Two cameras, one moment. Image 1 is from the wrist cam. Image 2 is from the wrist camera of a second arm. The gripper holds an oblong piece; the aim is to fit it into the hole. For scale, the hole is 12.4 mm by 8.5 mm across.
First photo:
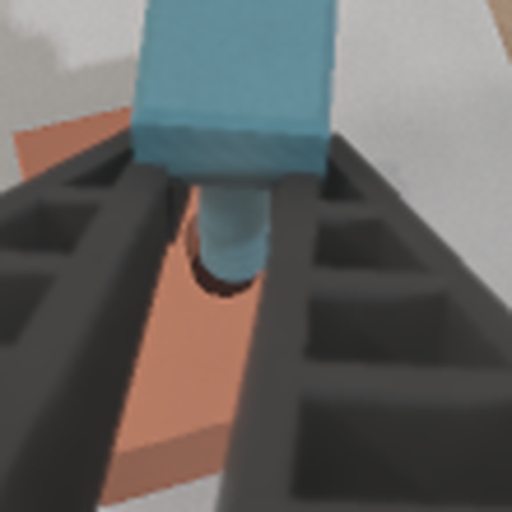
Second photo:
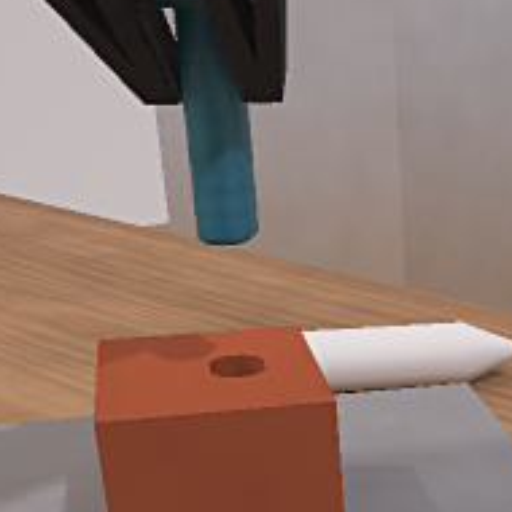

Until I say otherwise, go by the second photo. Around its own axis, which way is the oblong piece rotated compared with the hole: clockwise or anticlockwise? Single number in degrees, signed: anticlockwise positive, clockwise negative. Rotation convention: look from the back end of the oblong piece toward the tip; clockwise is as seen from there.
-20
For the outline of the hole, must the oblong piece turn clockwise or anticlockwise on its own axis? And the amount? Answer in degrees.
Anticlockwise, 20°
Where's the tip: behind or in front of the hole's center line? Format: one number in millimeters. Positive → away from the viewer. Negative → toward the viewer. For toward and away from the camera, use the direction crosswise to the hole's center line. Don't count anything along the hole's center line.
-6.1
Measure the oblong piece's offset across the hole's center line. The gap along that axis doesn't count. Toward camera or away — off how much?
6.1 mm toward the camera.
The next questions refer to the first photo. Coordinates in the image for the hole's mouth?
[222, 250]
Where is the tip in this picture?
[237, 233]
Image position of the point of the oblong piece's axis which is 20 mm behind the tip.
[238, 159]
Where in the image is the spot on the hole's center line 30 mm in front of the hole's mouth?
[218, 151]
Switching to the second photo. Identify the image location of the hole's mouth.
[237, 365]
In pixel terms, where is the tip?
[229, 238]
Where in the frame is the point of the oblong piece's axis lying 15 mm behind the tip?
[218, 131]
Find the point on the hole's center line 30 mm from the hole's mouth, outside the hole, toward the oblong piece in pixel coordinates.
[216, 168]
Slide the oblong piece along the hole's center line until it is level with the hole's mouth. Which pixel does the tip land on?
[243, 376]
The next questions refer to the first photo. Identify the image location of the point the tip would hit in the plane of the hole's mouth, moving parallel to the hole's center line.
[237, 295]
